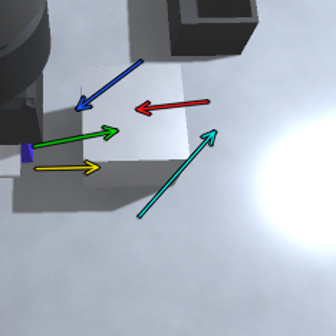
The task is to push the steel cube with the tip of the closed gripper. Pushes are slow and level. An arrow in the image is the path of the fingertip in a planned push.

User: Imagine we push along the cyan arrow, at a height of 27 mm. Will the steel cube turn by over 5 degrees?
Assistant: Yes
